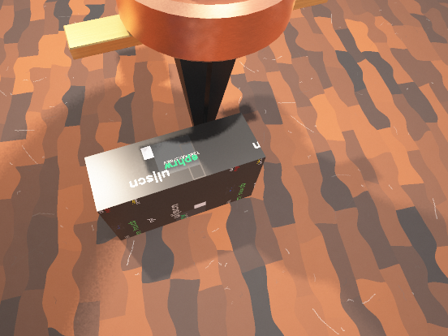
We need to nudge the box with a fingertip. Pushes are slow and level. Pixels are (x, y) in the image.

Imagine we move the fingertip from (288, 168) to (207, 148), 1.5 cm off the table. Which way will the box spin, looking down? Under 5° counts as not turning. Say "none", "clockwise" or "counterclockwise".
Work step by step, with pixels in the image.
In the image, it goes mostly left.
The center of mass is at (178, 179). Projected to the push's height, it's at (179, 187).
The push's line passes above the center of mass.
Pushing left, above the center of mass, turns it counterclockwise.
Answer: counterclockwise
